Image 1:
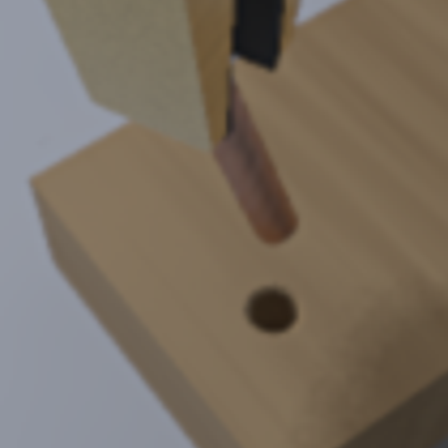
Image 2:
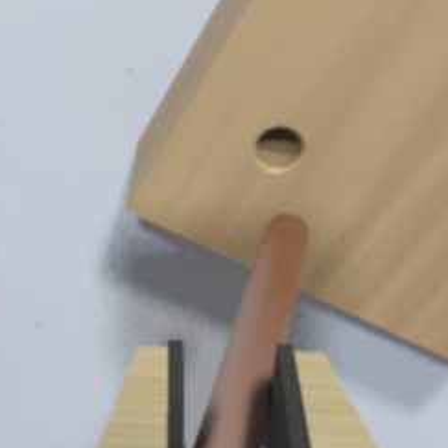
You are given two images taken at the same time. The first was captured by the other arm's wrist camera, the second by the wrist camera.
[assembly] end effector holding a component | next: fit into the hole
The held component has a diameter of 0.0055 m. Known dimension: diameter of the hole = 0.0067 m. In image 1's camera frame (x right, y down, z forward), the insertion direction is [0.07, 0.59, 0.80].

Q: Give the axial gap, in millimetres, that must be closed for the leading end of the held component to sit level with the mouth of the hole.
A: 20.4 mm
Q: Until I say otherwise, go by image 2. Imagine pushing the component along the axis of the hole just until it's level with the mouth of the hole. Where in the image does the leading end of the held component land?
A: x=277, y=155
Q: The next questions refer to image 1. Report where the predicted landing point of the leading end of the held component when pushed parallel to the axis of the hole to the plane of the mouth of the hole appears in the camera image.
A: x=279, y=313
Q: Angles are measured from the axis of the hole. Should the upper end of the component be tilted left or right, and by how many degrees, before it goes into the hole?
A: Right, 12 degrees
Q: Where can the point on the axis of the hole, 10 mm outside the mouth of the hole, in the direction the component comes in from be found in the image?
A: x=272, y=268
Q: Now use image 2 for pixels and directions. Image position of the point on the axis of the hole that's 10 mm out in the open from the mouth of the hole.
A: x=283, y=185
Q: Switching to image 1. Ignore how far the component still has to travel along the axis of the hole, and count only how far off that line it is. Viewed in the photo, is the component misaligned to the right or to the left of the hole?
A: Right
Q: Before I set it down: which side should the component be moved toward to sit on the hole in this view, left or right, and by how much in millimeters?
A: Left, 0.7 millimeters
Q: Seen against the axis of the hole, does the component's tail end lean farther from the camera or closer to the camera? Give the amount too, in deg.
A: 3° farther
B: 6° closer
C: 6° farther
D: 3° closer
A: B
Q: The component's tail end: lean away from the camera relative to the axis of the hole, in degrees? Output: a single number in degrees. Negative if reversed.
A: -6
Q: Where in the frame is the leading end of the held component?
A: x=275, y=224
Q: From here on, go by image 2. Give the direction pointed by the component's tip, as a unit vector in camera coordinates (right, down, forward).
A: [0.30, -0.41, 0.86]
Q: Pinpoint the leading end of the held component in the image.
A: x=287, y=233
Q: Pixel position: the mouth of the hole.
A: x=278, y=150
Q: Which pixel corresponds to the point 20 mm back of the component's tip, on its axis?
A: x=265, y=313
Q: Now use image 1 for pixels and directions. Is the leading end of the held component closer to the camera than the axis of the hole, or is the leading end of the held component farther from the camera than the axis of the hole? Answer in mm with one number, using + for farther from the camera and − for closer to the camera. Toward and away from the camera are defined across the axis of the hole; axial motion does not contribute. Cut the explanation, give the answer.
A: -0.5
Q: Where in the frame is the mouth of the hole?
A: x=273, y=310
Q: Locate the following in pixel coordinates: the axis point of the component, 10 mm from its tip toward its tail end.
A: x=255, y=182
